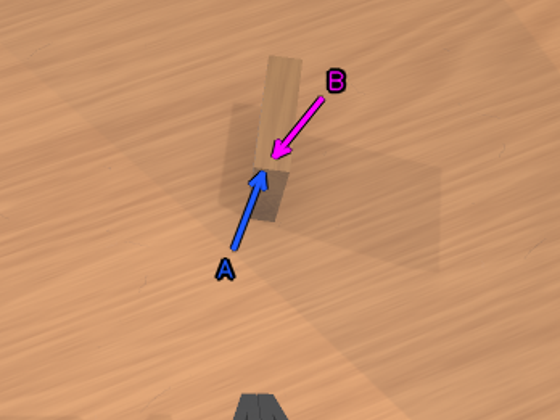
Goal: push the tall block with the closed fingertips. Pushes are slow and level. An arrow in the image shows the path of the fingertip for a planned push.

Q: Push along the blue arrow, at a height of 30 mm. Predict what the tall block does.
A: It slides along with almost no turn.
